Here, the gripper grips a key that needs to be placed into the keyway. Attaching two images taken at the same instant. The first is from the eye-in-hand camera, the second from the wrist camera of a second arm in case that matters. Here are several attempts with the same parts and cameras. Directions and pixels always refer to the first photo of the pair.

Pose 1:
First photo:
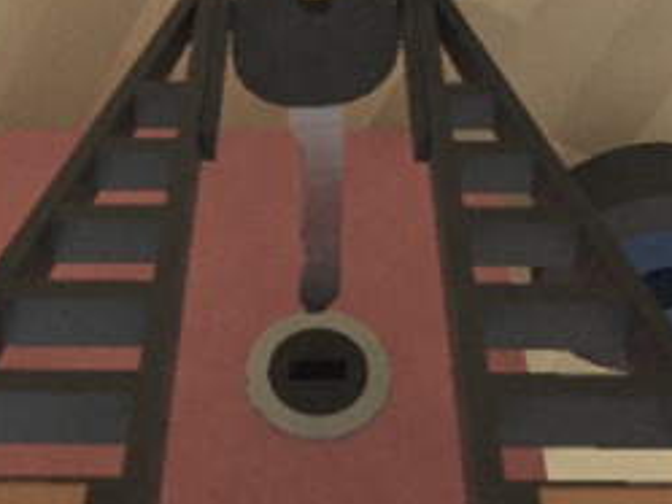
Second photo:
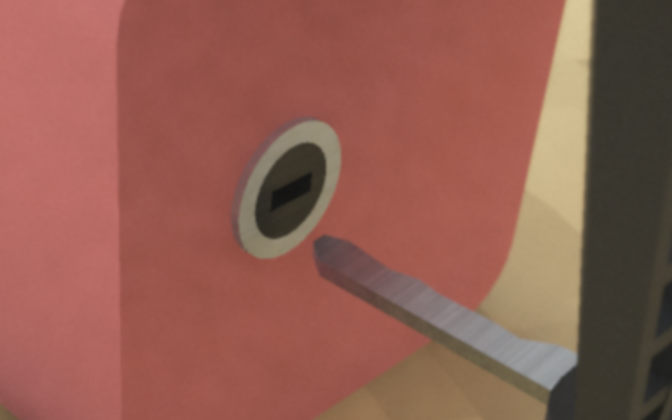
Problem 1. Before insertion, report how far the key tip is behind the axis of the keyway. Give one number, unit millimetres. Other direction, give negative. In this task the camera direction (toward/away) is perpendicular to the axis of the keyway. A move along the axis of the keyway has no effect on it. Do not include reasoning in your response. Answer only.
5.8
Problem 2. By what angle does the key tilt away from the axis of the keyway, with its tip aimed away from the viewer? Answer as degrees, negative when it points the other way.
0
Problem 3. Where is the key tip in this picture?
(313, 306)

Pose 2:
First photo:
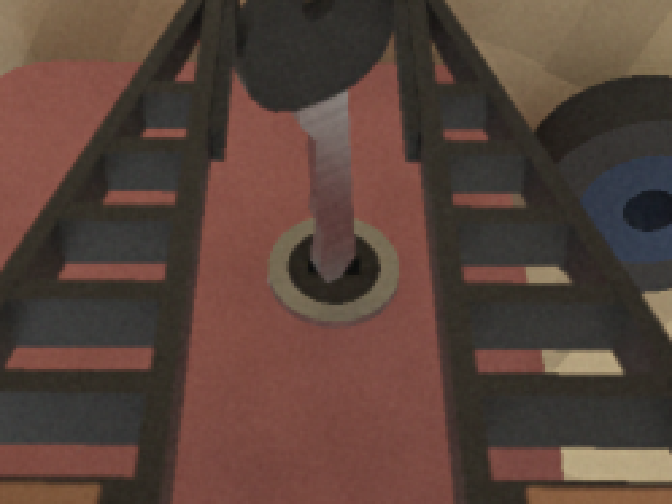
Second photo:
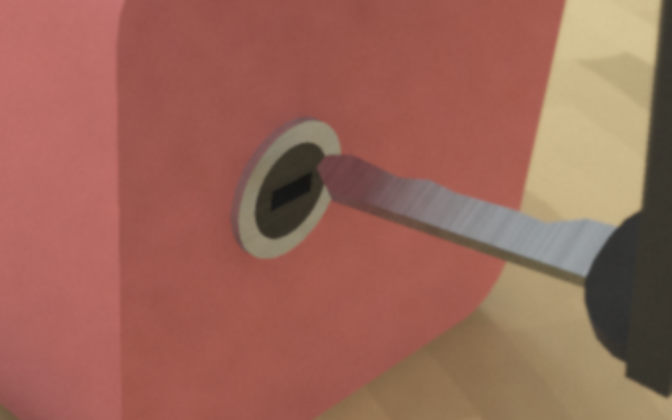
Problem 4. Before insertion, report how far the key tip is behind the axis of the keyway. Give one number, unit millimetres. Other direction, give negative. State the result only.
-4.8
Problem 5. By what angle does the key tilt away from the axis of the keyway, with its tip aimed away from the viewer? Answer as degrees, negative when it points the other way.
6
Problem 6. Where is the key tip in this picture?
(329, 273)

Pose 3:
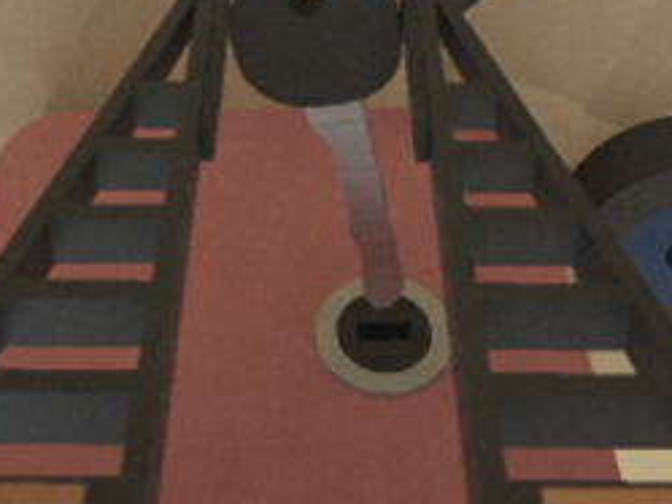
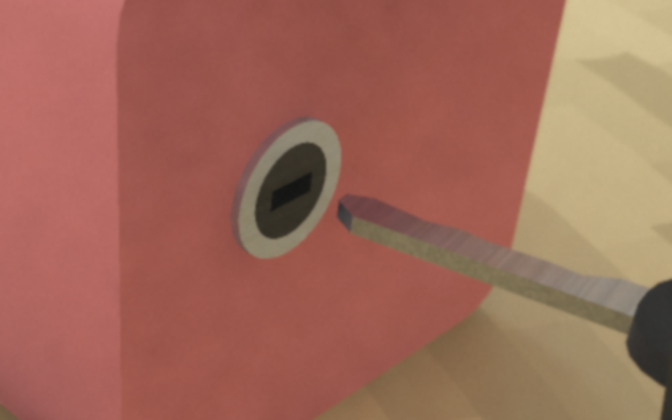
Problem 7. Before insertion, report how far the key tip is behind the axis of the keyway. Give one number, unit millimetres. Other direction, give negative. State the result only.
-1.3
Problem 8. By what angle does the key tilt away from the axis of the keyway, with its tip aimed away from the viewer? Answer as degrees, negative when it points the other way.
1
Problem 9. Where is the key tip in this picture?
(382, 300)

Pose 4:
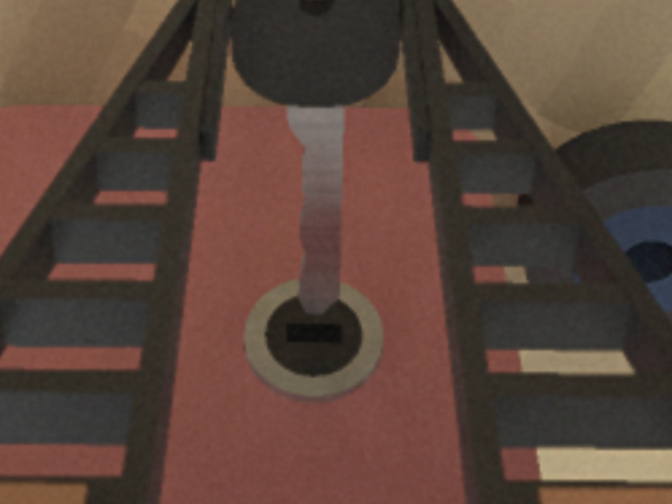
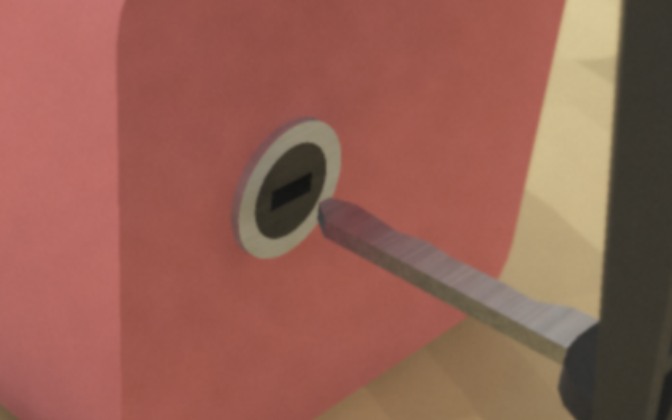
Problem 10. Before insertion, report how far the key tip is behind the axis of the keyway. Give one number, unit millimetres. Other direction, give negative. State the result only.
0.0
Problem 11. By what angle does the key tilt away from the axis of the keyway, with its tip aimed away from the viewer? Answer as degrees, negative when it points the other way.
0
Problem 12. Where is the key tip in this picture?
(314, 306)

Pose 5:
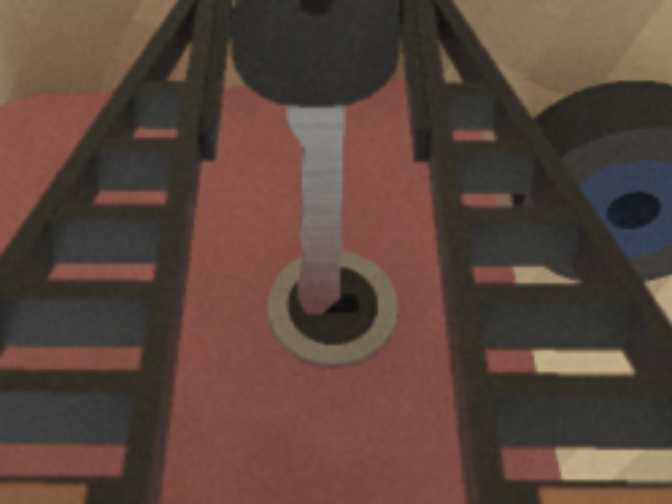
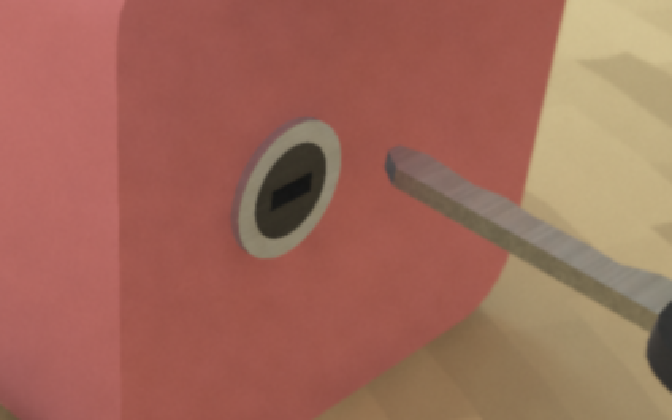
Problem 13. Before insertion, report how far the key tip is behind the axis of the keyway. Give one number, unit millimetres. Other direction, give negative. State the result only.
-8.6
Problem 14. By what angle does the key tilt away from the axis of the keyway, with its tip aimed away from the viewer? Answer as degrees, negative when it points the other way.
-4
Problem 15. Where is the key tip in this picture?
(314, 306)
